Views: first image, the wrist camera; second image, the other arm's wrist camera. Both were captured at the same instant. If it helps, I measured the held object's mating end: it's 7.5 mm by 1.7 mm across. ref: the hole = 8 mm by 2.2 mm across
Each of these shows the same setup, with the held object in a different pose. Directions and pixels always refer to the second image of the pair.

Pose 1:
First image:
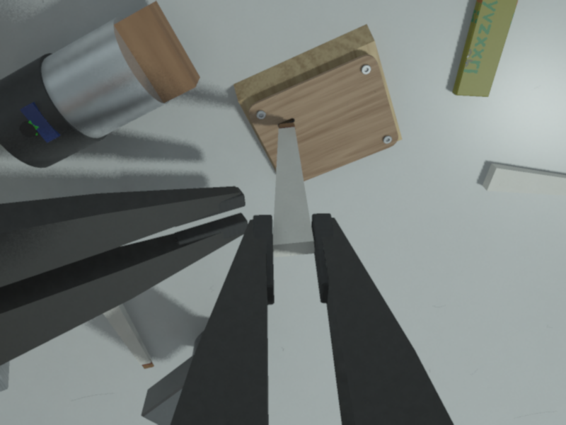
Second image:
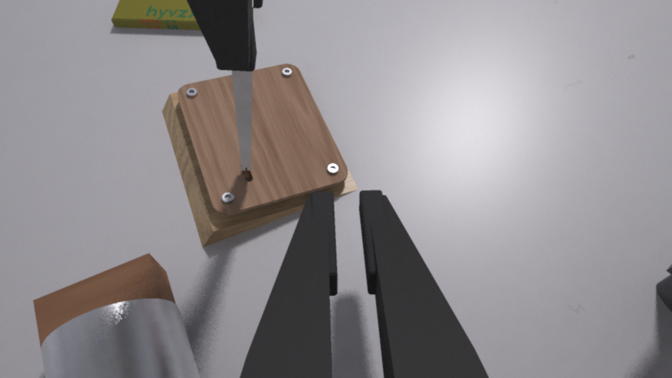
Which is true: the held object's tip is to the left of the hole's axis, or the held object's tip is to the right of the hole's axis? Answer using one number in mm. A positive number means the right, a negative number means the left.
0.0
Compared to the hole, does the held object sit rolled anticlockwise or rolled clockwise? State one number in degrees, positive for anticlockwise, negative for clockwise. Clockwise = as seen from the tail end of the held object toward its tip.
-16
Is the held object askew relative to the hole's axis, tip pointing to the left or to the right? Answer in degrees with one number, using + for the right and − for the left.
-1
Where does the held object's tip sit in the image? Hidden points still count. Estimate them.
(246, 169)
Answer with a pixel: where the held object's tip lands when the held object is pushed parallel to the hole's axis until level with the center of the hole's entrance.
(246, 172)
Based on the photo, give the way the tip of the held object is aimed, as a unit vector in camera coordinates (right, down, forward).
[-0.13, 0.47, 0.87]

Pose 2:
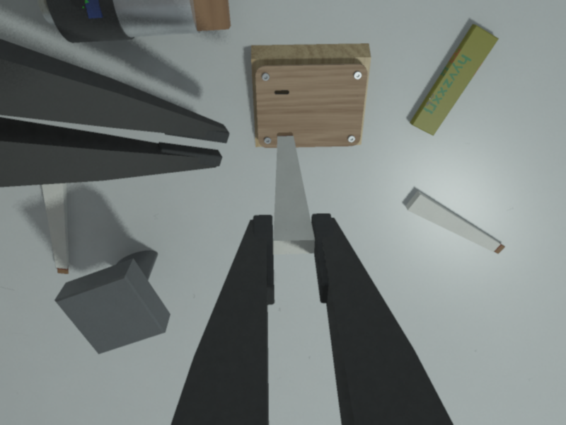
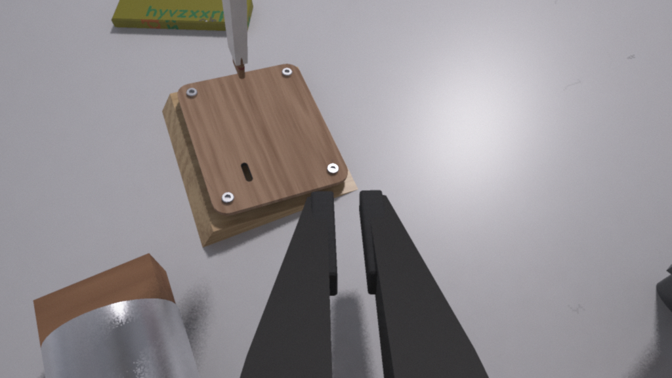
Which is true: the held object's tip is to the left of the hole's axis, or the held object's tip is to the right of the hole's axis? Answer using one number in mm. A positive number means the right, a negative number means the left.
0.0
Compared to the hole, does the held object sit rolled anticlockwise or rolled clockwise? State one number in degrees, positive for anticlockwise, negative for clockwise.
0
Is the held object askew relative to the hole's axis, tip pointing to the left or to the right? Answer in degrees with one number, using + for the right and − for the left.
0
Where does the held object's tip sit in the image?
(239, 69)
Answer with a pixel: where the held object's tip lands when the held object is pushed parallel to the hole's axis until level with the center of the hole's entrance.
(246, 172)
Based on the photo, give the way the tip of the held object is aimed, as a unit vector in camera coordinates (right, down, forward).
[-0.10, 0.54, 0.84]

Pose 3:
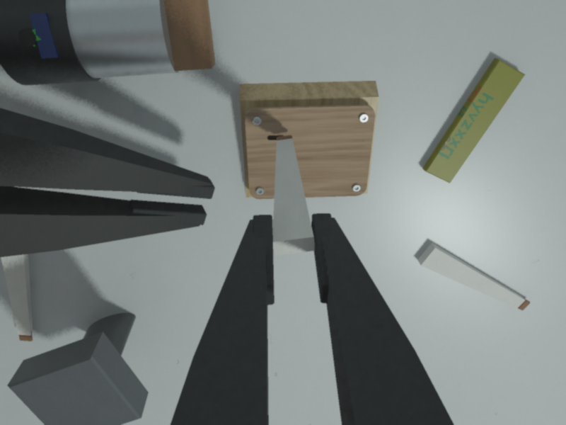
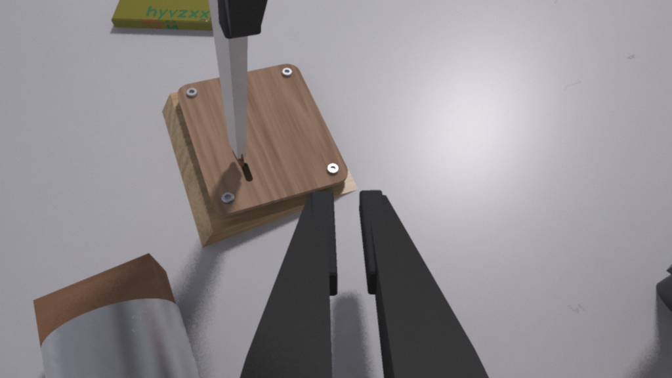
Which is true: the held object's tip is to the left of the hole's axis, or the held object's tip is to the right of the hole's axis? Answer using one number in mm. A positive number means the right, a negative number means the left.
-2.5
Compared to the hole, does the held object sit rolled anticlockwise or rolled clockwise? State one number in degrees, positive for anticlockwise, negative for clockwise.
+7
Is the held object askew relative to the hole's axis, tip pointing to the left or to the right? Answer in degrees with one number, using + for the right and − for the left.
-1
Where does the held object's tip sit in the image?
(238, 158)
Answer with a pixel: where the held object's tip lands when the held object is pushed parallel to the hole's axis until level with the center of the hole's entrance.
(238, 164)
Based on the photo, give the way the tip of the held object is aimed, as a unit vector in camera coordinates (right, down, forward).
[-0.12, 0.53, 0.84]

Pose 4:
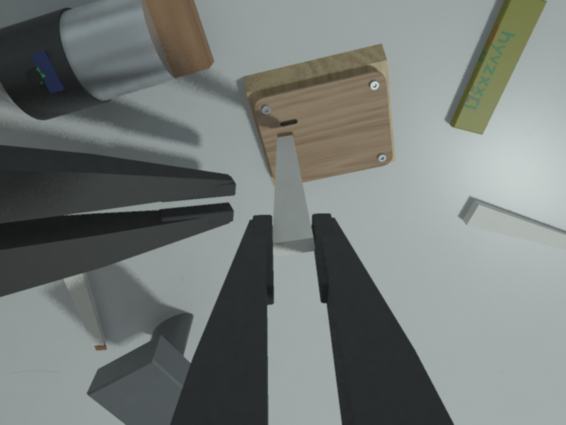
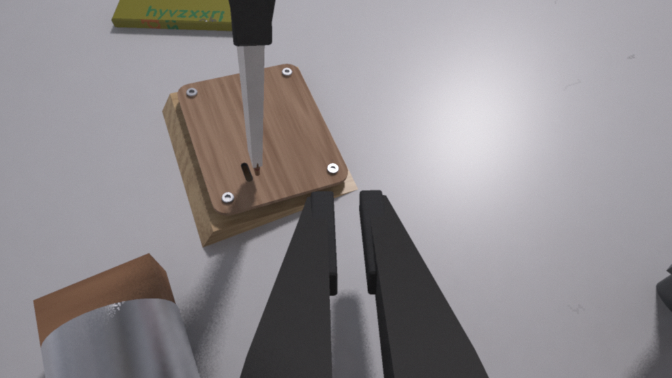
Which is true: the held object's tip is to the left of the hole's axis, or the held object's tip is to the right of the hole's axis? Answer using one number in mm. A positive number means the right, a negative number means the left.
+3.1
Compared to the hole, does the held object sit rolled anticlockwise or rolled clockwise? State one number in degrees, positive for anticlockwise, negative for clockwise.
-4
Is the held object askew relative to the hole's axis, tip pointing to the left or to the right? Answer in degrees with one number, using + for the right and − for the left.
0
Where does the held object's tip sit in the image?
(255, 167)
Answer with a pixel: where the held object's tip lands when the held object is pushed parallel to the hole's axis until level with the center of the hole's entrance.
(256, 175)
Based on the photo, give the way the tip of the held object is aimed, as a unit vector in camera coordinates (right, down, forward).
[-0.10, 0.54, 0.84]

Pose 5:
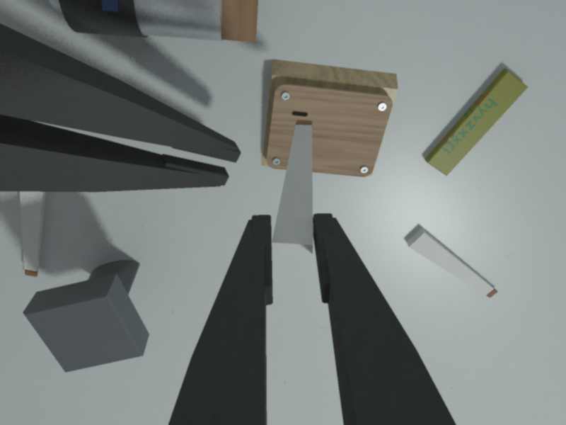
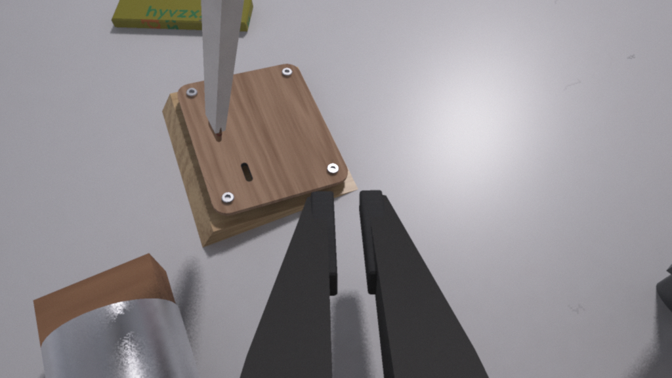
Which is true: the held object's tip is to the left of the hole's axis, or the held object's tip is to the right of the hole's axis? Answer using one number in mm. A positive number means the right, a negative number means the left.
-8.7
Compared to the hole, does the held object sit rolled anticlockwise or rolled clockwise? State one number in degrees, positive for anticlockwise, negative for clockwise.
+8
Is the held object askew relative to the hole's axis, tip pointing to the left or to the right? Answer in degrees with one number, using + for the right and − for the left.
-6
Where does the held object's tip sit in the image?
(214, 132)
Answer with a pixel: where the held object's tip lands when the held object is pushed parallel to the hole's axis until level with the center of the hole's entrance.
(222, 180)
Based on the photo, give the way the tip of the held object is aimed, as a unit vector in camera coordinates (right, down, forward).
[-0.23, 0.47, 0.85]
